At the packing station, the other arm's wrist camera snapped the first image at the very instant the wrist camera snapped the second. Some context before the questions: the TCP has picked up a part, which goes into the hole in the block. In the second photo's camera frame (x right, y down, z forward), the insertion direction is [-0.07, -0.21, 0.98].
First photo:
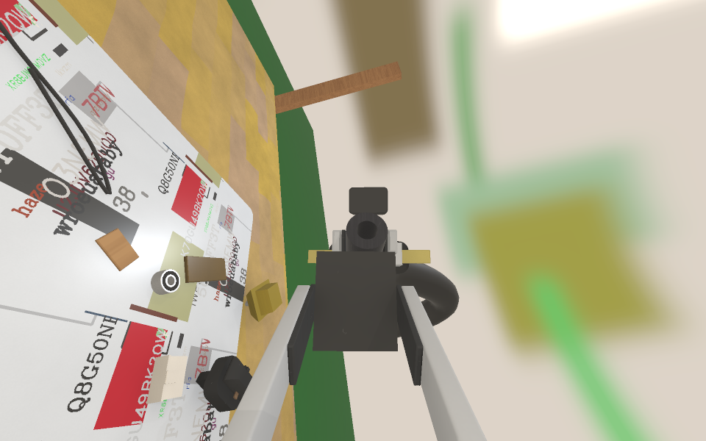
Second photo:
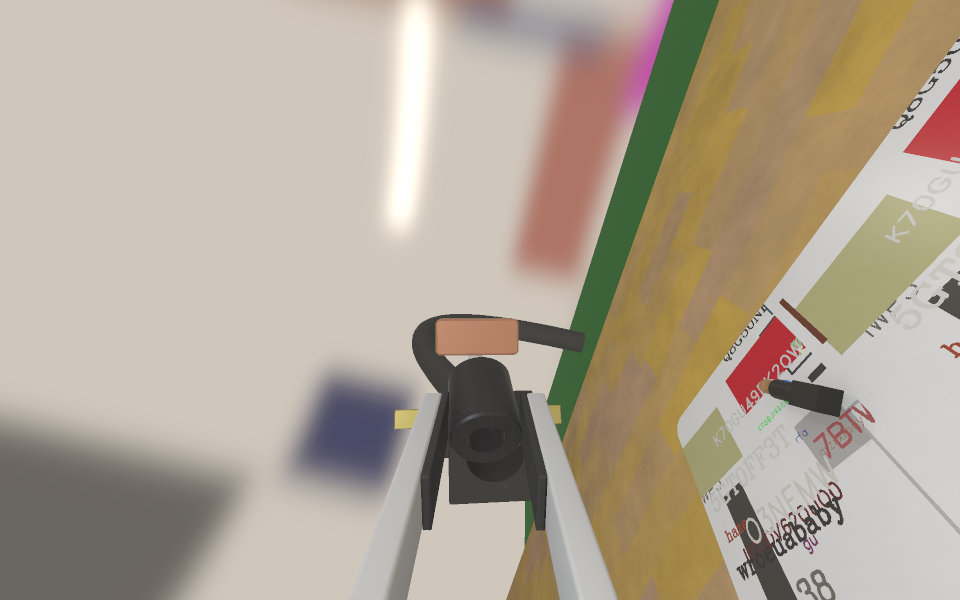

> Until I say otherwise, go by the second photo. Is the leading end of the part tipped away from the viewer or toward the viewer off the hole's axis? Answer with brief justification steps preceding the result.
If it were straight, the part would be seen about 25° from end-on
It's seen about 43° from end-on
Its rear end leans 43 - 25 = 18° away from the viewer, so its leading end points toward the viewer
So: Toward

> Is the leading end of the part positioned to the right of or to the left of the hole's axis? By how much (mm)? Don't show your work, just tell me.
Left, 2.0 mm

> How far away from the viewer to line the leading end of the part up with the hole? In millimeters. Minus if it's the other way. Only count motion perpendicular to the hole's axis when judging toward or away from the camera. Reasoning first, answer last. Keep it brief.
Leading end at (479,381), hole at (495,456)
Gap along the axis ≈ 3.7 mm
Pushed straight in, it lands at (478,377)
Its miss has a component of 81.1 px toward the viewer
Scale that way ≈ 2.33 px/mm
Offset = 81.1 / 2.33 = 34.8 mm
So: 34.8
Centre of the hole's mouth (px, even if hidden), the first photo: (354,295)
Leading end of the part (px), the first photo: (367,229)
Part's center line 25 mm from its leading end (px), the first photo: (364,249)
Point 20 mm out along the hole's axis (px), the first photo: (354,293)
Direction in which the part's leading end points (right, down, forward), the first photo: [0.04, -0.51, -0.86]
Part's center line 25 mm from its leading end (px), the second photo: (486,438)
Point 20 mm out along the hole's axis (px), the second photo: (500,493)
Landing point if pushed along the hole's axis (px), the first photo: (367,228)
